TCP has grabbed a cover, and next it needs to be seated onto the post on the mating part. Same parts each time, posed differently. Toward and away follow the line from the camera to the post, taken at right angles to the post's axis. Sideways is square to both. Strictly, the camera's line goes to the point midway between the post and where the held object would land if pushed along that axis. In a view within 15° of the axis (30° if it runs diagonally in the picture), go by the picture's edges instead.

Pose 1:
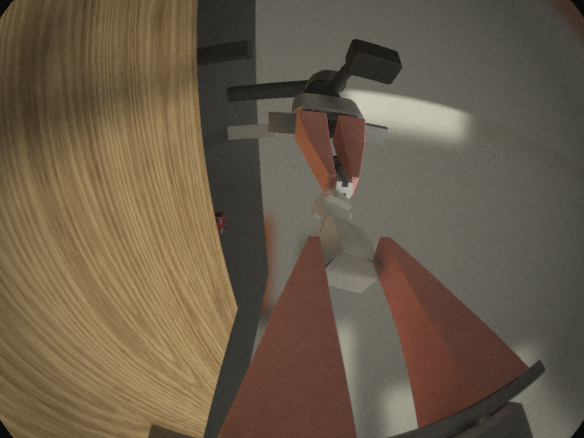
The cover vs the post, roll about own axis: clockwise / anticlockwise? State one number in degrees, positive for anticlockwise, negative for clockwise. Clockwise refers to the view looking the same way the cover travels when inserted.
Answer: -25

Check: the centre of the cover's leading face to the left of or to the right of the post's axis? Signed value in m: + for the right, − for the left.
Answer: -0.0118

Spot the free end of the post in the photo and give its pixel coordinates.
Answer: (343, 190)

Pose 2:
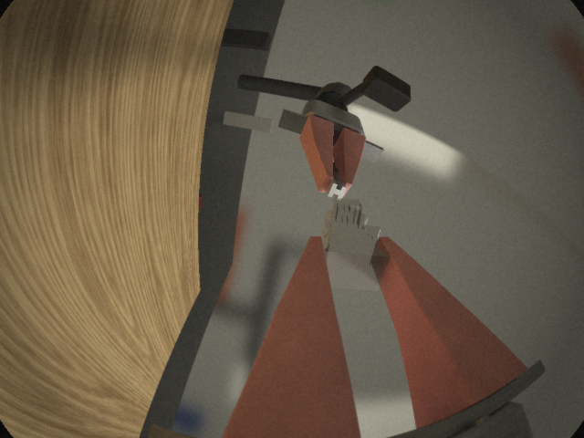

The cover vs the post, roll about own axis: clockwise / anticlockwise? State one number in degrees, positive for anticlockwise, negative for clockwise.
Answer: +17

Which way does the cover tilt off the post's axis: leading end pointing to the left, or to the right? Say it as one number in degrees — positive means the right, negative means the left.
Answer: +8

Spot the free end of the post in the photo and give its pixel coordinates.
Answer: (337, 192)

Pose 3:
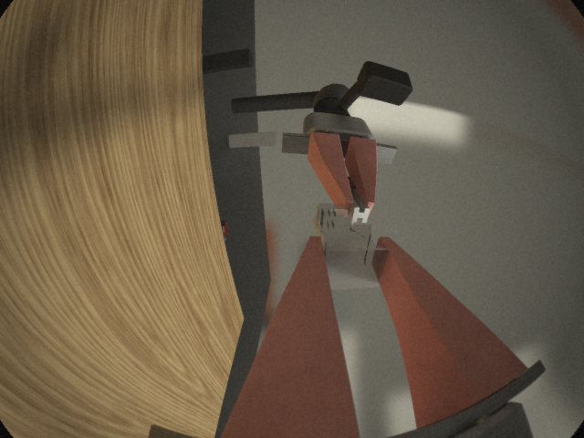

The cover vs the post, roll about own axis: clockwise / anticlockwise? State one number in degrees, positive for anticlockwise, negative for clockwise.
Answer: +2

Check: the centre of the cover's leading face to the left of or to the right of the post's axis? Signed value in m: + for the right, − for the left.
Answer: -0.0196

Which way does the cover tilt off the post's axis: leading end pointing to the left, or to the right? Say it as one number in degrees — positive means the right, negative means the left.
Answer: -3

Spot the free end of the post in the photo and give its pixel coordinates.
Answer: (360, 215)
